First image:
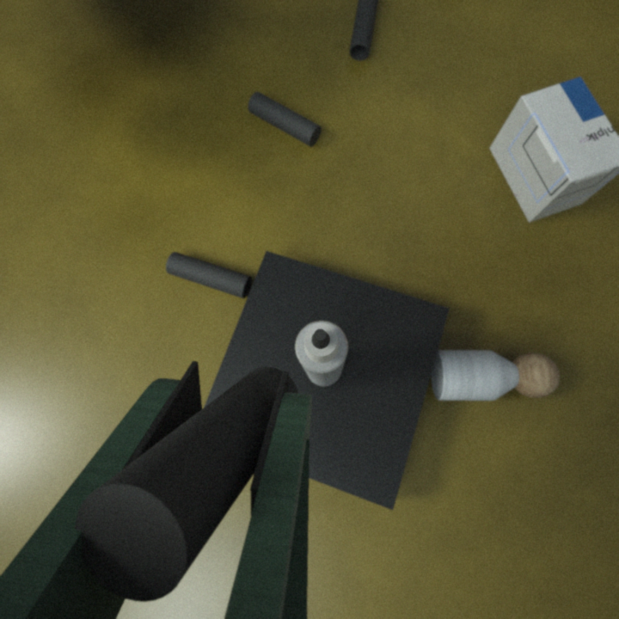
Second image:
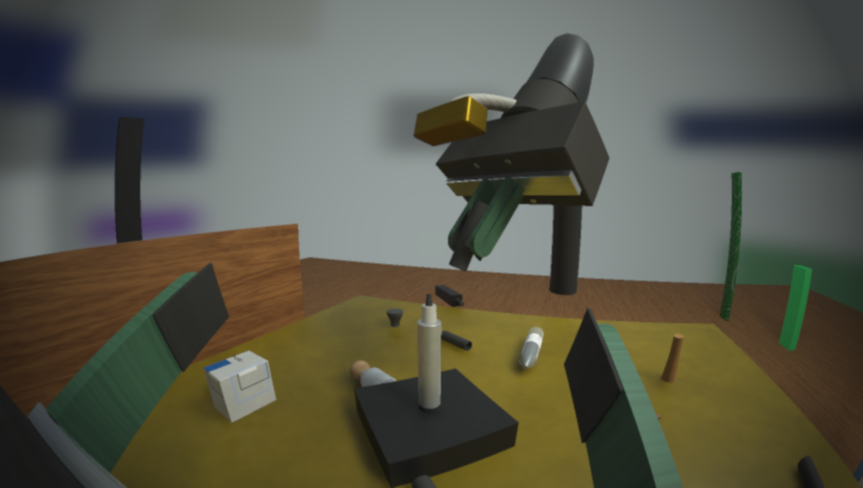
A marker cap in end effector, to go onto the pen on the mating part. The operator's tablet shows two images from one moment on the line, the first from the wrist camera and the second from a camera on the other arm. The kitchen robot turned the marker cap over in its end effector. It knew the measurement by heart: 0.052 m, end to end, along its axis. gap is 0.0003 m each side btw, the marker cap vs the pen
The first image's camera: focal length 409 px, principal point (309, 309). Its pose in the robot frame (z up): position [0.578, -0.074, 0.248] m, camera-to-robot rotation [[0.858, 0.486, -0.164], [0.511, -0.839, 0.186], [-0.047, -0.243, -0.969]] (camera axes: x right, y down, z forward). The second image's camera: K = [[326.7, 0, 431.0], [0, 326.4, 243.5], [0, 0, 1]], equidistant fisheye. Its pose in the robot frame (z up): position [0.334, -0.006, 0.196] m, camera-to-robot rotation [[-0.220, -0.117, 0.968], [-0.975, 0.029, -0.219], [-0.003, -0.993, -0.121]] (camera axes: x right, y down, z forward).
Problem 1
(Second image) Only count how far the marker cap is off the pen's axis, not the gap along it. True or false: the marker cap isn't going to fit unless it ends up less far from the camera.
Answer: True
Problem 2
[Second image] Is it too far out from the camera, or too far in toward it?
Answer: Too far out from the camera, 5 mm.
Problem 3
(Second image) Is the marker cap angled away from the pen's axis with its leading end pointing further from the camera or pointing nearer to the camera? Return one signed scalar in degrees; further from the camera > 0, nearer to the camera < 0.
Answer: -8.1
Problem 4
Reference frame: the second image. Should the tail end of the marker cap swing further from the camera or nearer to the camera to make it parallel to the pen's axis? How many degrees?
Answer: 8.1° nearer
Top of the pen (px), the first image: (320, 334)
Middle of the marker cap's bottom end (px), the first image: (269, 396)
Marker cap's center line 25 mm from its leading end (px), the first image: (225, 442)
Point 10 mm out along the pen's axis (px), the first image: (319, 327)
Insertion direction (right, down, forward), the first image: [0.05, 0.24, 0.97]
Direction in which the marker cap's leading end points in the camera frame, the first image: [0.22, -0.12, 0.97]
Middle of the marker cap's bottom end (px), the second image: (457, 268)
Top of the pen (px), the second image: (428, 294)
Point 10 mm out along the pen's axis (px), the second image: (428, 281)
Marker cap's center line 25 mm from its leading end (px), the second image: (469, 237)
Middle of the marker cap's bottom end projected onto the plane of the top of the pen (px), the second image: (457, 292)
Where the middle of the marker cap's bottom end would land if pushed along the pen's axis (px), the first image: (279, 398)
